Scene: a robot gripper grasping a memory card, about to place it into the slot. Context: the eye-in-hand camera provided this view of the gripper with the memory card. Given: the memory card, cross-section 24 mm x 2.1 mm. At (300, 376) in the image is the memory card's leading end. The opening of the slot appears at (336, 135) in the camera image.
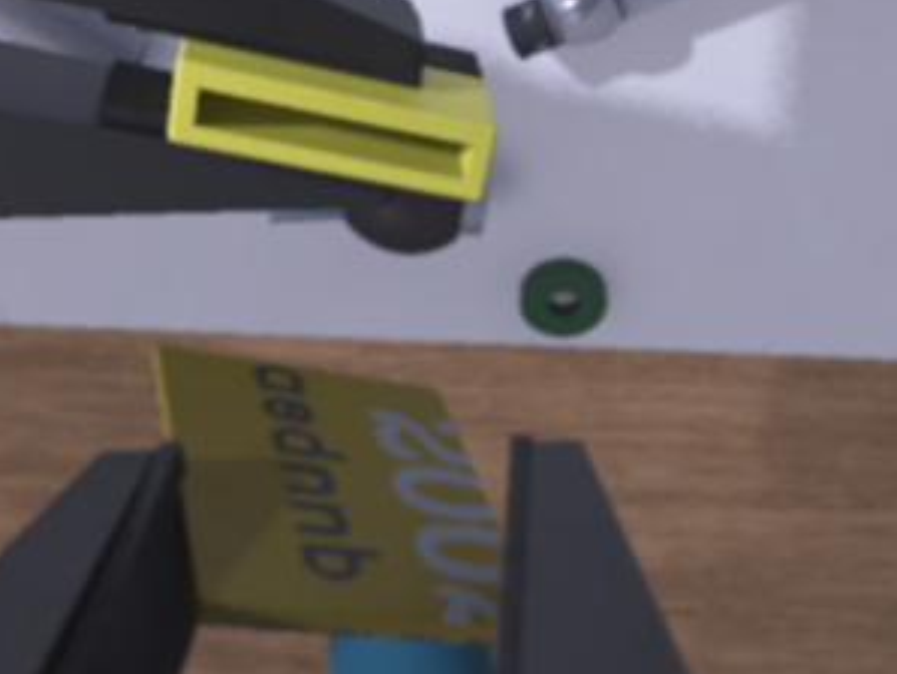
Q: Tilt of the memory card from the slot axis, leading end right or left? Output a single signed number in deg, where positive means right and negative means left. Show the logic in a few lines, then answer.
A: Leading end at (300, 376)
30 mm back along its center line: (373, 608)
If it were straight, that would be at (295, 609)
The difference has a component of 78.3 px right
At about 15.2 px/mm, that's 78.3 / 15.2 = 5.2 mm
Its rear end leans asin(5.2 / 30) = 10° that way, so its leading end points left
Answer: -10
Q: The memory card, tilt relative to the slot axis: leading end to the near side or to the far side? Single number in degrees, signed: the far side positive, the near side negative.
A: -1
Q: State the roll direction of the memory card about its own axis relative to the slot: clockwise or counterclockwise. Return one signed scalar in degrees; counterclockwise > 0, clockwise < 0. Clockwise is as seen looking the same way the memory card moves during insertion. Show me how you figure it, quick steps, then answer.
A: Across its leading end, its midline runs from (153, 352) to (433, 397)
Matched to the slot, that would run from (150, 366) to (437, 385)
So it's rolled about 6° clockwise
Answer: -6
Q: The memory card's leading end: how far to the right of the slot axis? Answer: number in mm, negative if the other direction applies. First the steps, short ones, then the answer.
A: Leading end at (300, 376), slot at (336, 135)
Gap along the axis ≈ 24.8 mm
Pushed straight in, it lands at (304, 245)
Its miss has a component of 32.1 px left
Scale that way ≈ 10.65 px/mm
Offset = 32.1 / 10.65 = 3.0 mm
Answer: -3.0
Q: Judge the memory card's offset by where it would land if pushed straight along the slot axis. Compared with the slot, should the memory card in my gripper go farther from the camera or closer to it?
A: It should go closer to the camera.
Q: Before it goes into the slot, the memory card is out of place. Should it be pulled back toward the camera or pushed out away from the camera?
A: Pulled back
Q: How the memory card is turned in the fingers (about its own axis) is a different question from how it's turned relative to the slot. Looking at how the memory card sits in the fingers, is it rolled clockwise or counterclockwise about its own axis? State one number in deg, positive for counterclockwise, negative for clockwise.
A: -23
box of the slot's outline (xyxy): [192, 86, 474, 181]
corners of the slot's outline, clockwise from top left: (197, 86), (474, 145), (465, 181), (192, 126)
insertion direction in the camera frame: [-0.18, -0.57, 0.80]
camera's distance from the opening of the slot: 13.7 cm
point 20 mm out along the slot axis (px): (338, 227)
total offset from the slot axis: 11.9 mm
